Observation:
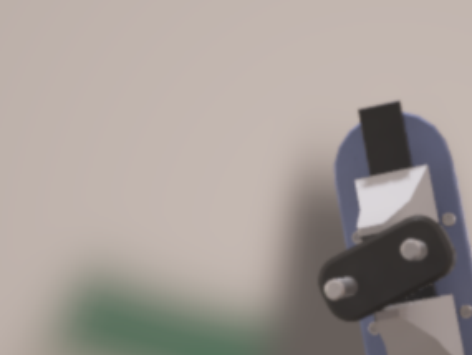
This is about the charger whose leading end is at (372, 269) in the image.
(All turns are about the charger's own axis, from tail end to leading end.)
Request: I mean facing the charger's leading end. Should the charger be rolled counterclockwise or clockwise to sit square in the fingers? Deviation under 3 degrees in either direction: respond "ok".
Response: Clockwise
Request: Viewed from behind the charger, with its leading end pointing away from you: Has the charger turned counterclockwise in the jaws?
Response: No
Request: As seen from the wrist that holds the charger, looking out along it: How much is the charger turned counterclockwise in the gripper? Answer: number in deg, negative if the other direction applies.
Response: -17
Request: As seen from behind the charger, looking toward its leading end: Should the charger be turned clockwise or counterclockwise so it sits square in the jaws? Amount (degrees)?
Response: Counterclockwise, 17 degrees
